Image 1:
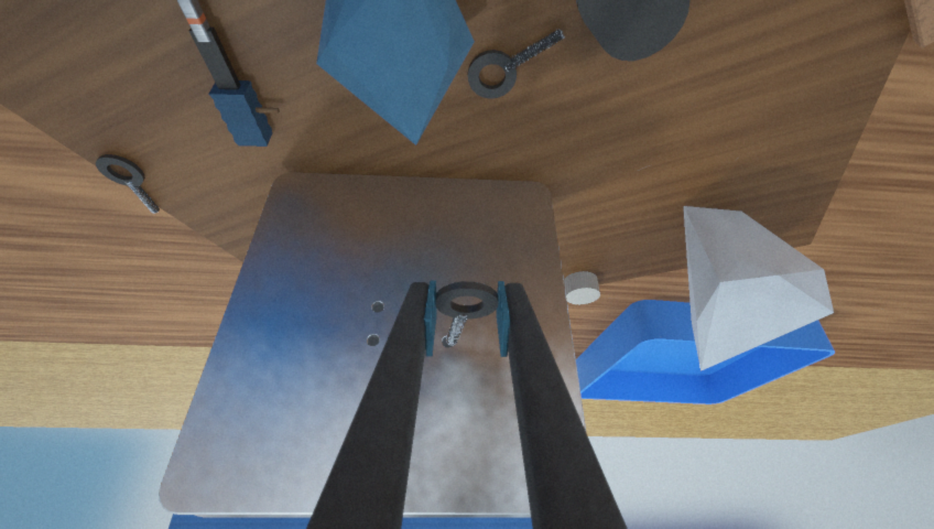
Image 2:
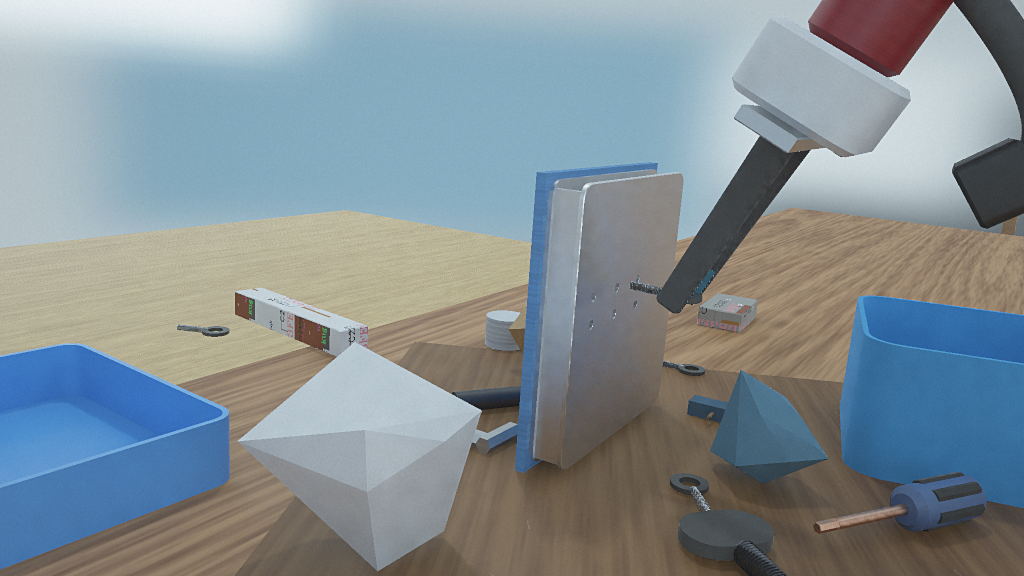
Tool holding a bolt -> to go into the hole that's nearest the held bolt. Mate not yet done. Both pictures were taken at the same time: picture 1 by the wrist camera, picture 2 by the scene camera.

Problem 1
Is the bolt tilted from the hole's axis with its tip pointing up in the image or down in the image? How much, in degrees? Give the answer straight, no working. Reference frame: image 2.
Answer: 2.1° up

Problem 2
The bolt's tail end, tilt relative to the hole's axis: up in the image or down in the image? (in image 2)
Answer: Down

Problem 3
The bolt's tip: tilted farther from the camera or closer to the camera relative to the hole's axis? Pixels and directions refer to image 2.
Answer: Farther

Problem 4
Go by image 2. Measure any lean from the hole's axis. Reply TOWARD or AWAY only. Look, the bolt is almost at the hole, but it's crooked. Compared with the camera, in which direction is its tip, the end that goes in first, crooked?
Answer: AWAY

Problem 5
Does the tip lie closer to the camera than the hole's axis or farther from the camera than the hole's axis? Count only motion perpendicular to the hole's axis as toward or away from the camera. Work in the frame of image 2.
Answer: Closer

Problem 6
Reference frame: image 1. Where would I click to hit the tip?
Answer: (451, 340)

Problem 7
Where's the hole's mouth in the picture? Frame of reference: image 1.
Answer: (448, 341)

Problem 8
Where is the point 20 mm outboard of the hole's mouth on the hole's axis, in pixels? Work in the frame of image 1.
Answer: (448, 315)

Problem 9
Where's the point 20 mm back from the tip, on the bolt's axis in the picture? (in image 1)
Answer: (462, 312)

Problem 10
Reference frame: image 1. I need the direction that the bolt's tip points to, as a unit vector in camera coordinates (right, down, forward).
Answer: [-0.20, 0.55, 0.81]

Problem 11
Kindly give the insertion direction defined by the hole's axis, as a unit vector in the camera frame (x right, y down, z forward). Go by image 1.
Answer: [-0.05, 0.56, 0.83]

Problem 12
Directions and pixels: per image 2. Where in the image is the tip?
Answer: (630, 285)

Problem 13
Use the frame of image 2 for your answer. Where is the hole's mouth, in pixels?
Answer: (616, 287)

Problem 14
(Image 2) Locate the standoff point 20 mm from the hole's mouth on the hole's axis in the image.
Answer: (656, 295)

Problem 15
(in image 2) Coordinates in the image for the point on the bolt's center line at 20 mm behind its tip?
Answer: (669, 293)

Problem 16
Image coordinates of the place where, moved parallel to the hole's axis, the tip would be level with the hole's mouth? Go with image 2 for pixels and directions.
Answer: (616, 282)

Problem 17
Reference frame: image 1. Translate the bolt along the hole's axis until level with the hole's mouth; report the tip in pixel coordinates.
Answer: (451, 349)

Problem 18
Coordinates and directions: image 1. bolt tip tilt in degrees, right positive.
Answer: -8.2
